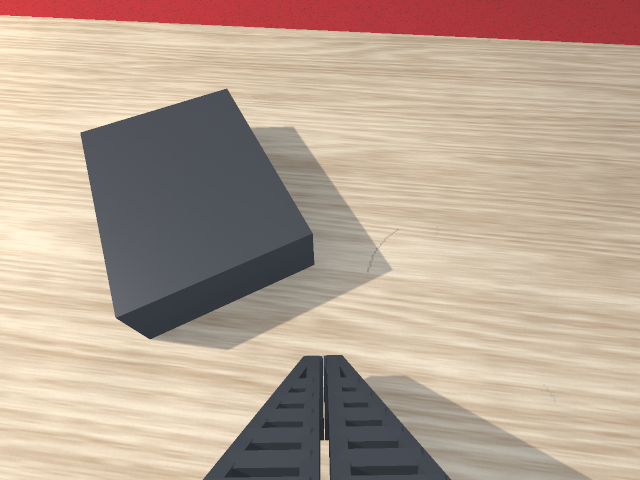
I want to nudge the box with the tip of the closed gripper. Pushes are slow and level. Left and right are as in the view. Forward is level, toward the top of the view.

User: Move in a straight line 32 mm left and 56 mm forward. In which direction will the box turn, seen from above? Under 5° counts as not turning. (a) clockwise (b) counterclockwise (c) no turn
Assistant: b

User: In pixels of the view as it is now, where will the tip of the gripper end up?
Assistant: [239, 211]

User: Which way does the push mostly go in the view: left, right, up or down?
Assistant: up

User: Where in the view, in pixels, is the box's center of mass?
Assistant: [193, 196]
